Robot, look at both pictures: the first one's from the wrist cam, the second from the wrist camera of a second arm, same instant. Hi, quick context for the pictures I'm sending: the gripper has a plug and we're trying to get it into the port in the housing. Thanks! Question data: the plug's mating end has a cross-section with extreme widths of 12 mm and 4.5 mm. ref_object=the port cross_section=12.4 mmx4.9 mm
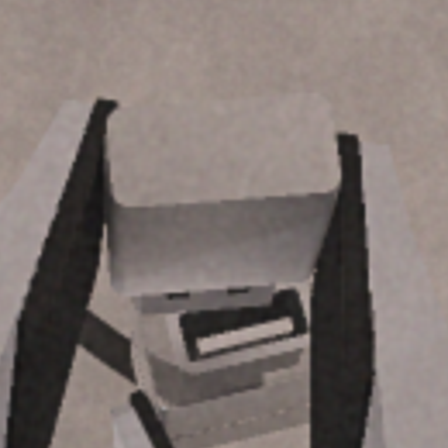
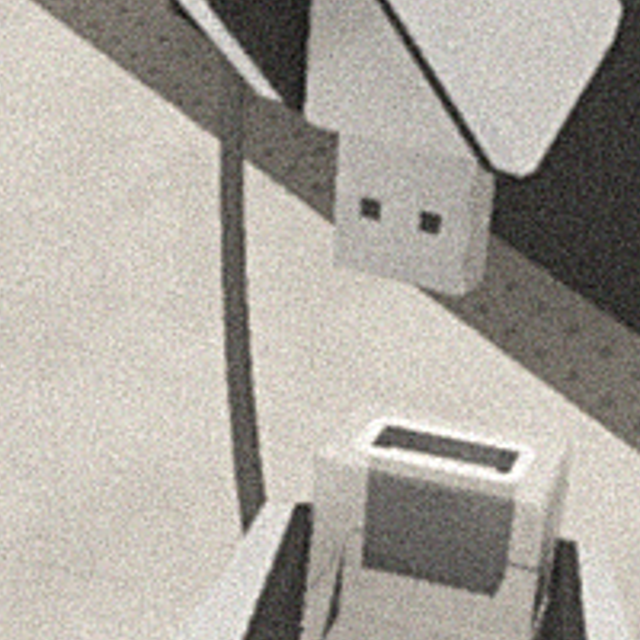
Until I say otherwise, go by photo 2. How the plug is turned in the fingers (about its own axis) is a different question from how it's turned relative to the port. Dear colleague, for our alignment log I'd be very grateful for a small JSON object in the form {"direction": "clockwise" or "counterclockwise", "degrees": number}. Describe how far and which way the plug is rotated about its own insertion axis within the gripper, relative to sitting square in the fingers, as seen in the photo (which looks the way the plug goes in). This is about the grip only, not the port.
{"direction": "counterclockwise", "degrees": 13}

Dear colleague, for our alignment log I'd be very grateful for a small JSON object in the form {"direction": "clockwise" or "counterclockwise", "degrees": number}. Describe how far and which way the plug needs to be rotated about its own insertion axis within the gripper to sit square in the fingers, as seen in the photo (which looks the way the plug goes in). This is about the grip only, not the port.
{"direction": "clockwise", "degrees": 13}

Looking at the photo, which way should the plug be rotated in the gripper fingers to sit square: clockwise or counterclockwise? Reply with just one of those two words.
clockwise

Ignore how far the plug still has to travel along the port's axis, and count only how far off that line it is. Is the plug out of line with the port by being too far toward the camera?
No

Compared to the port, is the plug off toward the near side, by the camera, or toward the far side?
Toward the far side, 1.4 mm.

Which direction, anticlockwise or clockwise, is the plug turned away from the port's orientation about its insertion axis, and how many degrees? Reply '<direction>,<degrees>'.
clockwise,9

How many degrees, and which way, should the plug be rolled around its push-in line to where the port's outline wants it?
9° counterclockwise.

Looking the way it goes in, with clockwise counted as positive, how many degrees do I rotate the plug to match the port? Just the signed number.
-9

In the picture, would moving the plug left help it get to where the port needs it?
No
